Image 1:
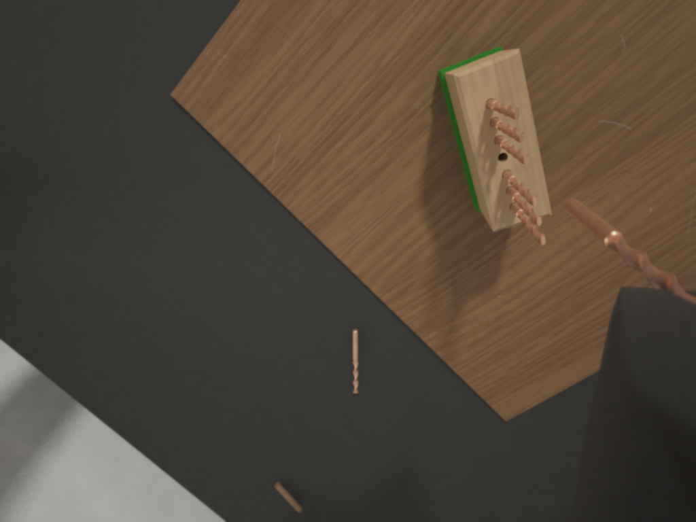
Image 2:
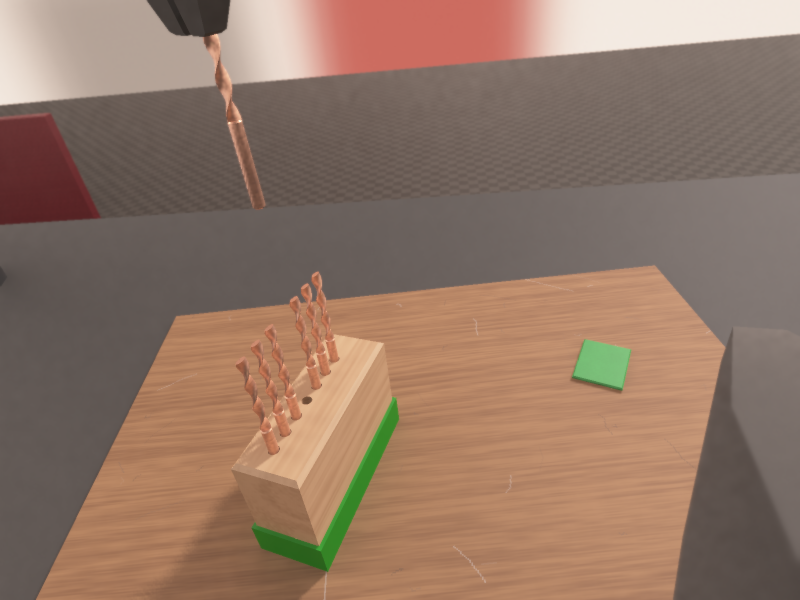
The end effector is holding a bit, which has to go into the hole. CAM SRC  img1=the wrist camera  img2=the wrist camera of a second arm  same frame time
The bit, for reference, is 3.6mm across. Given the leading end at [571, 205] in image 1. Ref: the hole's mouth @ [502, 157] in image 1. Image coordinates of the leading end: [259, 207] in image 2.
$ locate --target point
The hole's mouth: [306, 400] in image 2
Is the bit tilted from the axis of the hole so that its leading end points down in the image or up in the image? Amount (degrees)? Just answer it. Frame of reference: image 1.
0°
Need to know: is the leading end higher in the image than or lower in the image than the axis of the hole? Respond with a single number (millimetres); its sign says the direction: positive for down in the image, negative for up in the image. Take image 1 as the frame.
-2.6
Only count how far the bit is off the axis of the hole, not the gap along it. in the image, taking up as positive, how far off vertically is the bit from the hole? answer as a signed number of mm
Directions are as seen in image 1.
+2.6 mm
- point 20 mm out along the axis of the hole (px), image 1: [515, 167]
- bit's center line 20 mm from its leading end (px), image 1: [605, 233]
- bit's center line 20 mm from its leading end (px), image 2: [239, 137]
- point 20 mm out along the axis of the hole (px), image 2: [295, 360]
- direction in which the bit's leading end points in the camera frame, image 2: [0.11, 0.81, 0.58]
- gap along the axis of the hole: 76.6 mm
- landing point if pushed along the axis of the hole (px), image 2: [311, 395]
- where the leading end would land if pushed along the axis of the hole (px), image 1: [503, 151]
